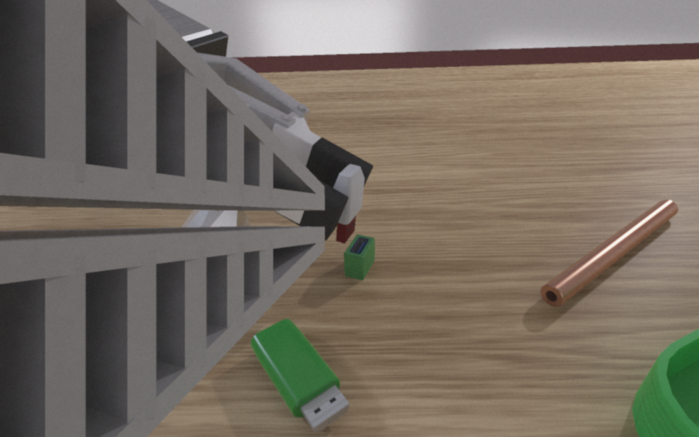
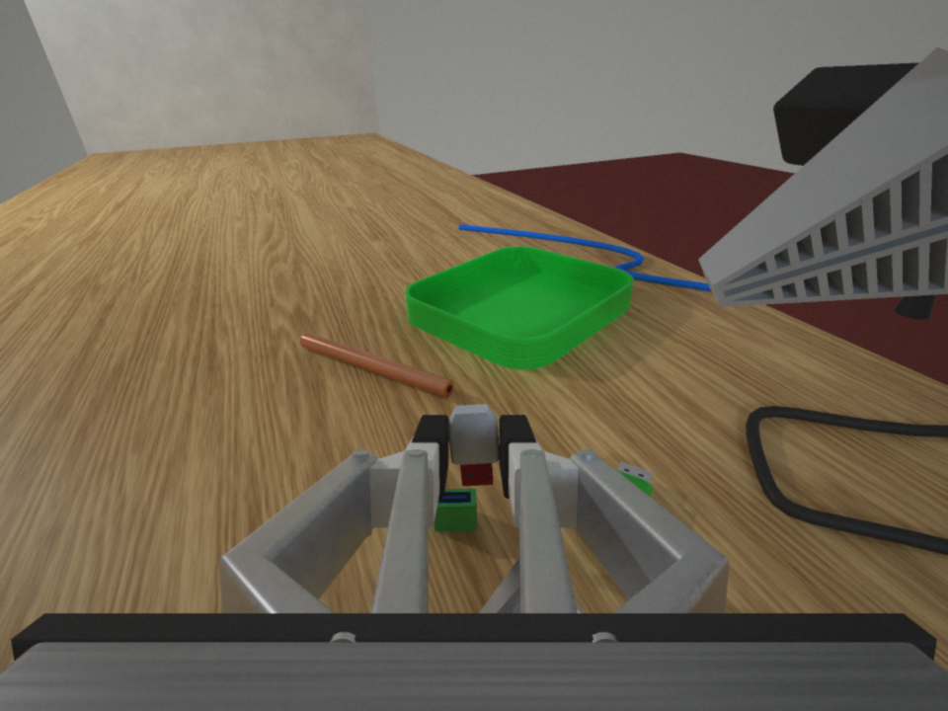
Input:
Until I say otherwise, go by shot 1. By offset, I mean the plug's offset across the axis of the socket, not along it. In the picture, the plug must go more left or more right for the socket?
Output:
More right

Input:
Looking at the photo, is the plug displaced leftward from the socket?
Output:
Yes

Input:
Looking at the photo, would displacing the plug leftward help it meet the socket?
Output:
No

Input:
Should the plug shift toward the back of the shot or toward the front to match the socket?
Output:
Toward the back

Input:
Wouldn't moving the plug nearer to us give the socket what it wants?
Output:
No

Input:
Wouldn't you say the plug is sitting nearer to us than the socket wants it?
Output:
Yes

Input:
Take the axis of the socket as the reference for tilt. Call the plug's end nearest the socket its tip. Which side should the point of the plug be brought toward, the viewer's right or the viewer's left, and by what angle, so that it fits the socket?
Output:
The viewer's right, 5°

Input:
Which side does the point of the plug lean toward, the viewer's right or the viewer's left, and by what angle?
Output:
The viewer's left, 5°
